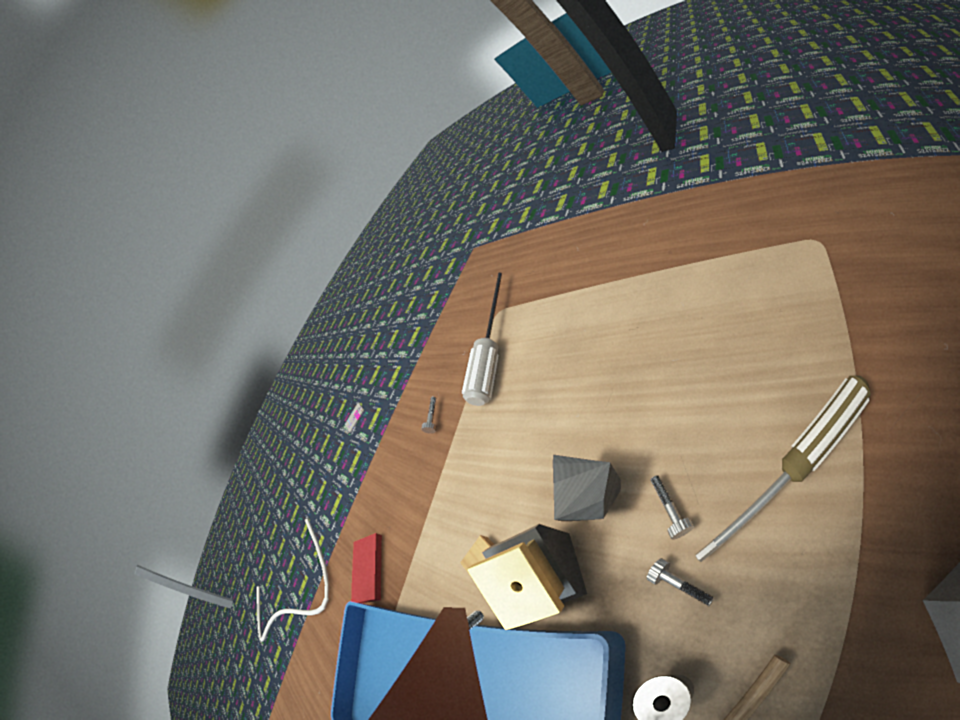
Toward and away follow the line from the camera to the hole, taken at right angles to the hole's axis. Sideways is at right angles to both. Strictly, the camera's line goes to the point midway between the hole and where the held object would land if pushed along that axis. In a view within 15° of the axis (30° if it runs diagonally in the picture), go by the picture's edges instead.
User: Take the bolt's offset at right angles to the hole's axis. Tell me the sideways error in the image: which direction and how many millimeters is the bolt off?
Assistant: Left, 4.0 mm
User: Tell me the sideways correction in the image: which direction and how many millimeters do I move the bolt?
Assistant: Right, 4.0 mm
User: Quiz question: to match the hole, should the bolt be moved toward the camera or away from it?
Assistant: Toward it
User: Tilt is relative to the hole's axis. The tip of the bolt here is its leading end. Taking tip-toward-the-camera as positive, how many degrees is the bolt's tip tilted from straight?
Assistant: -7 degrees
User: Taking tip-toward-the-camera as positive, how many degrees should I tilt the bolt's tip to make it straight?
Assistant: 7 degrees
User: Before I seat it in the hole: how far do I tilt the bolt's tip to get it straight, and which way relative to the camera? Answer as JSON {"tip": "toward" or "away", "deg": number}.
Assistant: {"tip": "toward", "deg": 7}
